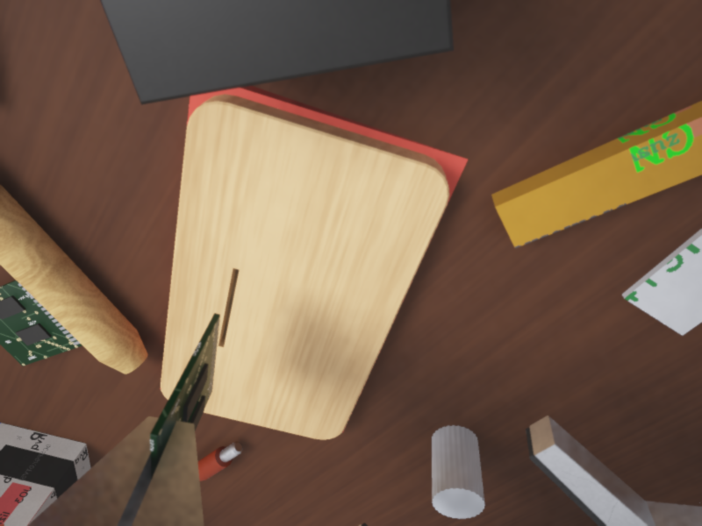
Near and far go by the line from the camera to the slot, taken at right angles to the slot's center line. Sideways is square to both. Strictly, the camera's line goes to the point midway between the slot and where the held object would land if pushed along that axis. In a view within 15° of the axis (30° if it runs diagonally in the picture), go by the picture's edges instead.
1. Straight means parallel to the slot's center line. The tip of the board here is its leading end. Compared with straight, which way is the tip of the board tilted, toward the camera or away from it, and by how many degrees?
Toward the camera, 4.2°
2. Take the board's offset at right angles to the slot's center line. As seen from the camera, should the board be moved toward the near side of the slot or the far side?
far
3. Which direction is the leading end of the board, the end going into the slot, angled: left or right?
right
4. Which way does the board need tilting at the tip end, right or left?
Left
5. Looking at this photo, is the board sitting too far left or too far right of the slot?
It's sitting too far right.
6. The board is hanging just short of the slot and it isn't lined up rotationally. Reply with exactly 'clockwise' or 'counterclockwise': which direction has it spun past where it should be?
counterclockwise
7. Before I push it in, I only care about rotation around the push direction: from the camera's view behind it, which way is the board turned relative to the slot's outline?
Counterclockwise
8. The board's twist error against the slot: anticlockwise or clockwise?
The twist error is anticlockwise.
